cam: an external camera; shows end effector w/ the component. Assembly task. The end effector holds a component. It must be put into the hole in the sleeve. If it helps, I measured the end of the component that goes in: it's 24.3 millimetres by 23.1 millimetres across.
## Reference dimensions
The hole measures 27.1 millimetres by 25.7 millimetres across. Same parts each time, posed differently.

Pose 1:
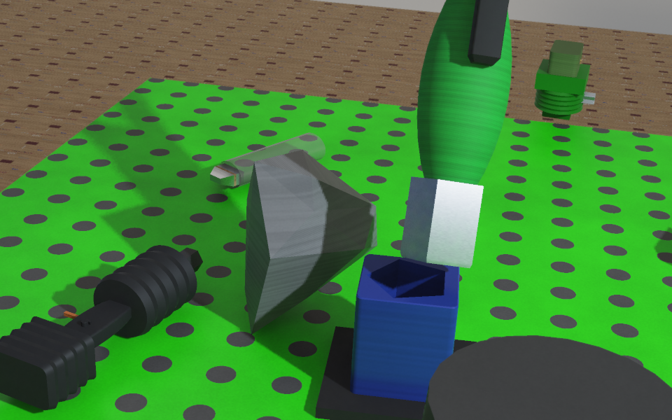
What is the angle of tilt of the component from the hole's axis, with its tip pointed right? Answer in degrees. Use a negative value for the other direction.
-3
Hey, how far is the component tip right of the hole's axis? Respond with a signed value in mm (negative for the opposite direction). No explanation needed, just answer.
8.9
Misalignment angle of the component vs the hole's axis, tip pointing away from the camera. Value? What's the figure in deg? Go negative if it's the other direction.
-24
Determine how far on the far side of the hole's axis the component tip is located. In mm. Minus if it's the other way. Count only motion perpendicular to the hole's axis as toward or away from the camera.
-3.1
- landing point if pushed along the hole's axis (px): [436, 286]

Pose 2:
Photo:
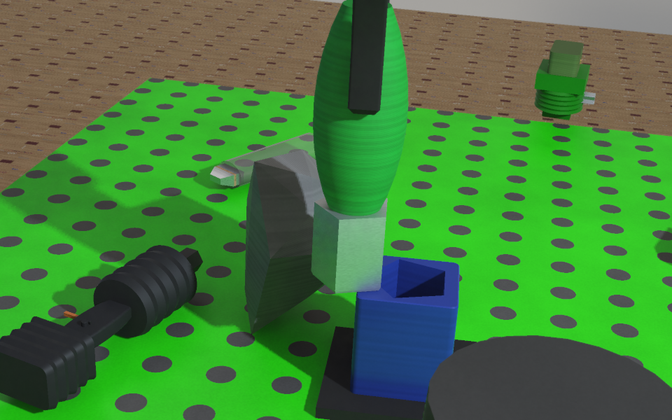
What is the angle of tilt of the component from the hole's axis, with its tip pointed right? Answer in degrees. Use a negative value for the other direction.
0
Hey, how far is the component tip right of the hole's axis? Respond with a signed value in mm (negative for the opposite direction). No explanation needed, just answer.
-19.7
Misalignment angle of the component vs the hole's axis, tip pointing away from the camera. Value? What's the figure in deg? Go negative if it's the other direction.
-1
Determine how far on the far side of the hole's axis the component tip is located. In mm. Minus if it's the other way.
-2.6
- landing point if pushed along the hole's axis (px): [349, 278]

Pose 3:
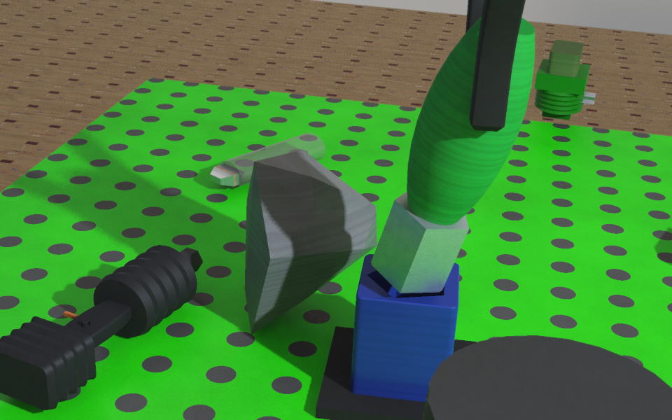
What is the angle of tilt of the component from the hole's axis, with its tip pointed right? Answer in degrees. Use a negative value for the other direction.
-14
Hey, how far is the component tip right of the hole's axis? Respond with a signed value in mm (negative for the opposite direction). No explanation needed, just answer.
-0.8
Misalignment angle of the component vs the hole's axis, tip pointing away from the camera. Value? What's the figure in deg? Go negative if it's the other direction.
8
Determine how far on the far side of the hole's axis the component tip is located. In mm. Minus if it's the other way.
-5.3
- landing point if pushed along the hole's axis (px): [406, 286]

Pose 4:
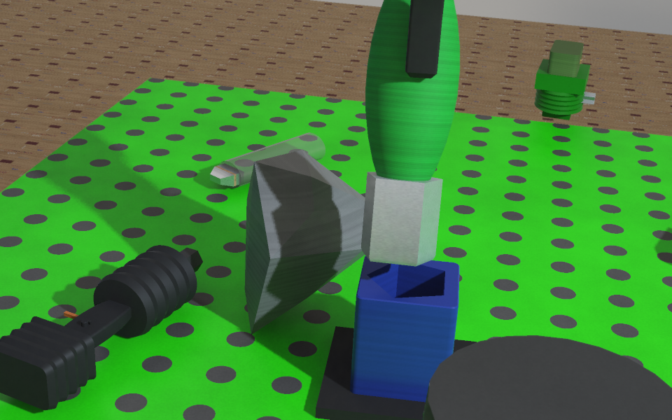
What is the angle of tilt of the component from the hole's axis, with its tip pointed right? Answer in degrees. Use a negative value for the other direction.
0
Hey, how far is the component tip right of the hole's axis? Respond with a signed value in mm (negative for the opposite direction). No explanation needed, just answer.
-4.9
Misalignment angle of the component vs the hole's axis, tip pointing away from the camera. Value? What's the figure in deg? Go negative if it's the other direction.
-16
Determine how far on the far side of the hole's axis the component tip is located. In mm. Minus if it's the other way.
-6.3
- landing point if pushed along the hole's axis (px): [393, 287]

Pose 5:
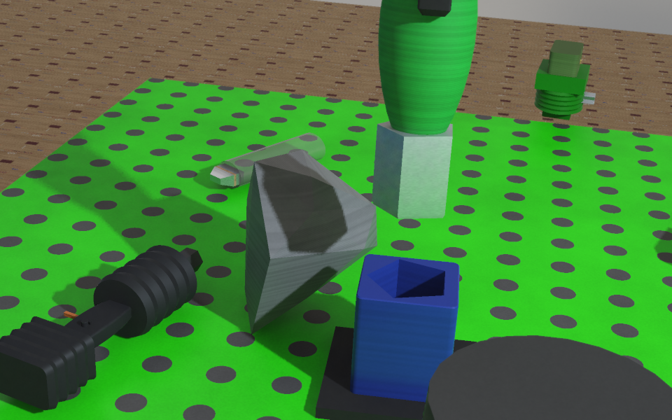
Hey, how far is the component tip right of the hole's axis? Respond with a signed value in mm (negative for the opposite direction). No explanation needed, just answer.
-1.4
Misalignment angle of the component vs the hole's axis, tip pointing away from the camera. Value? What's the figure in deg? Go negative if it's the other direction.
-5
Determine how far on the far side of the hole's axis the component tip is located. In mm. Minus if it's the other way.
-3.3
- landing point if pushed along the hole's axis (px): [404, 283]

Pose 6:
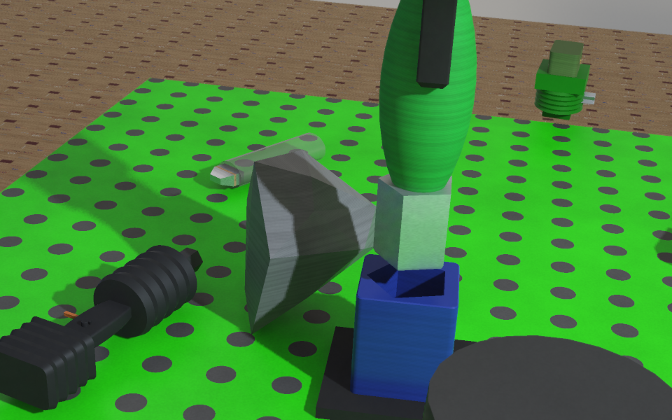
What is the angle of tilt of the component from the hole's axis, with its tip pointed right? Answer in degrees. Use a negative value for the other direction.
0
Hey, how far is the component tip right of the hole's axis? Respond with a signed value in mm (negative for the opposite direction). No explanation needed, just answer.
0.0
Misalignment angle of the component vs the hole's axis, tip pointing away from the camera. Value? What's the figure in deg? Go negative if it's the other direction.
0
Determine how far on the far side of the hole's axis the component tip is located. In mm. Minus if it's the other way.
0.0
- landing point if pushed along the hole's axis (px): [409, 279]

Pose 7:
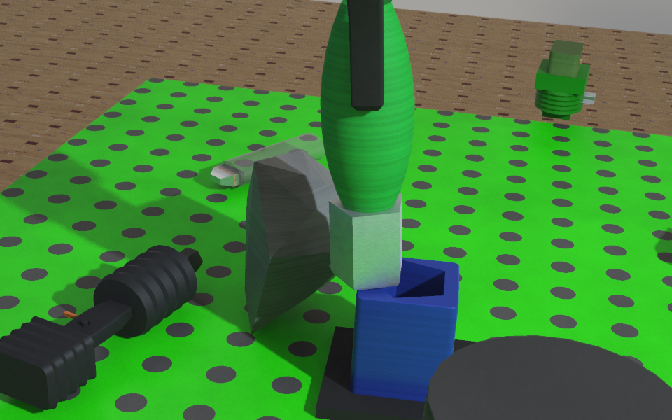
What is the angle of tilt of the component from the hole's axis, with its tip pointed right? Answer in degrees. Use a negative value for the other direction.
4
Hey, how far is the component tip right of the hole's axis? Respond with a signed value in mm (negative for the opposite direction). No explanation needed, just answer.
-13.3
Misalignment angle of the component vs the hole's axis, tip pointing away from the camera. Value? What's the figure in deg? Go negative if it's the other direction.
0
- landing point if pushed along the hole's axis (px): [369, 276]

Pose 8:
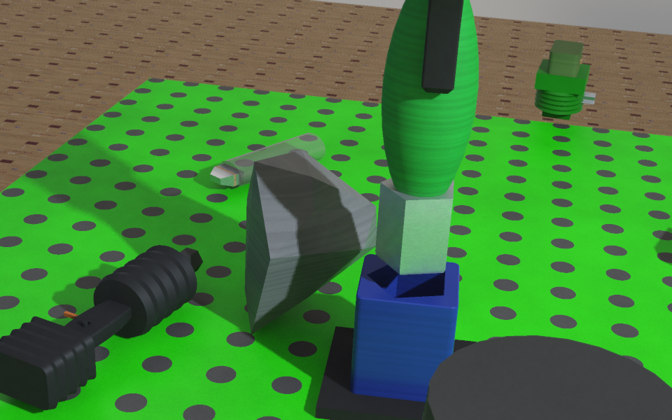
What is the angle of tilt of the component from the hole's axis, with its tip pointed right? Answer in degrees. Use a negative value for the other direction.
0
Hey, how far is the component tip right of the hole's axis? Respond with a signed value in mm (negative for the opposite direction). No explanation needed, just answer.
0.7
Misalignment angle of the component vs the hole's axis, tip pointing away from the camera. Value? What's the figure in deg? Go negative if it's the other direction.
0
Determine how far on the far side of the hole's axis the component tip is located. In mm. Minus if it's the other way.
0.0
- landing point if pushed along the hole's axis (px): [411, 279]
